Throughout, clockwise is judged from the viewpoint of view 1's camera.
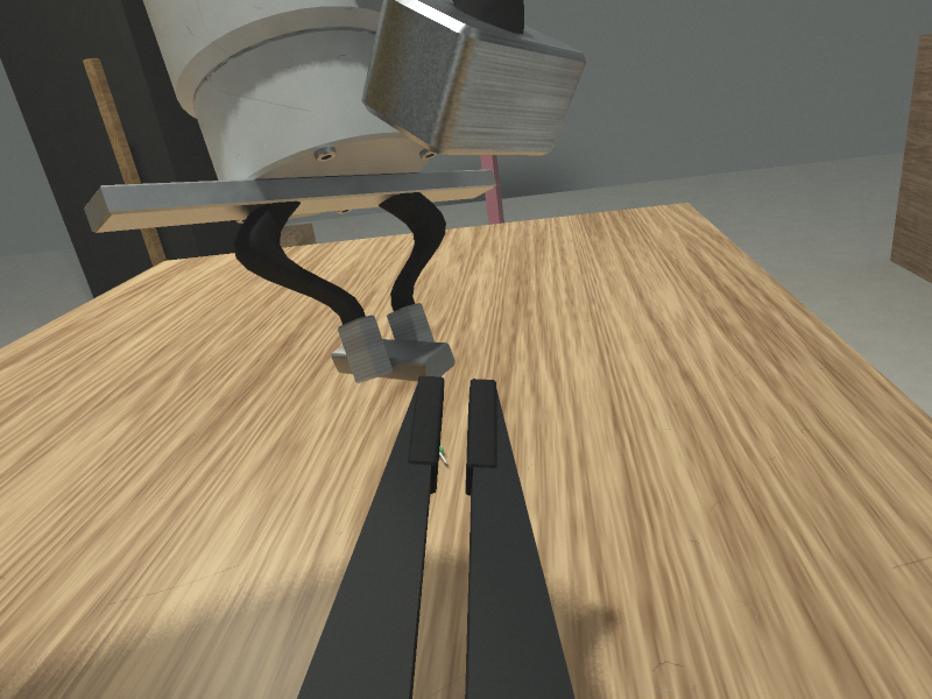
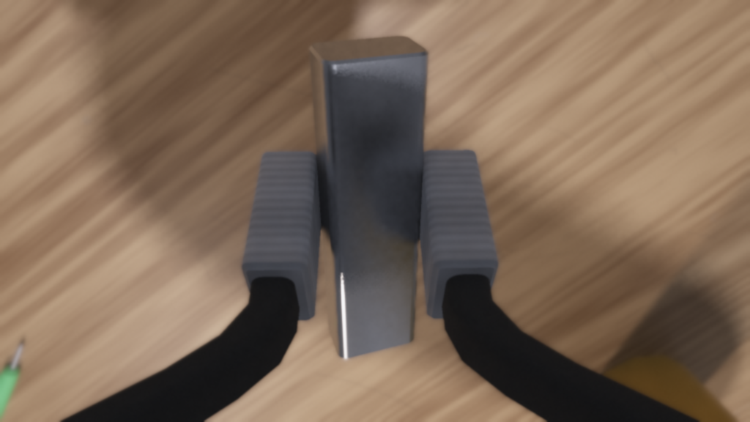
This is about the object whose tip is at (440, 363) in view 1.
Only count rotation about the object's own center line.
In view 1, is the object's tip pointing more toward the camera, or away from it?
toward

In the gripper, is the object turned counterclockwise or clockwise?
counterclockwise
